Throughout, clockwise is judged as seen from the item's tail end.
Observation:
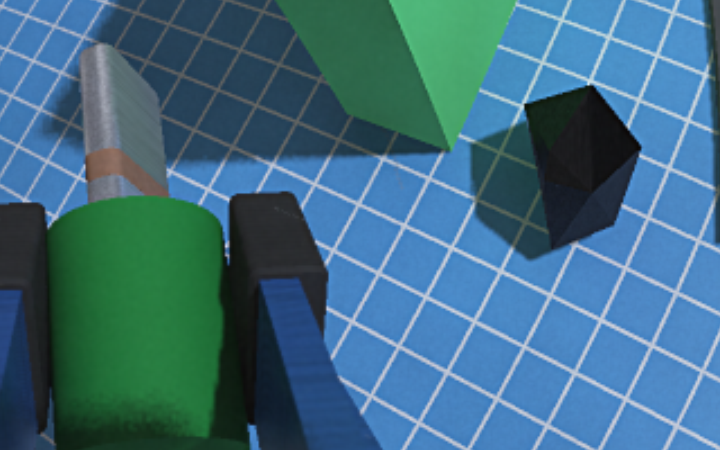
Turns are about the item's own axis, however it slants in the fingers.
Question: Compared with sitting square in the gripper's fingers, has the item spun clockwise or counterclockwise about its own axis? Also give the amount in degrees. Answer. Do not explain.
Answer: 26° counterclockwise

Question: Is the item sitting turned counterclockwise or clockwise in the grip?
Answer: counterclockwise
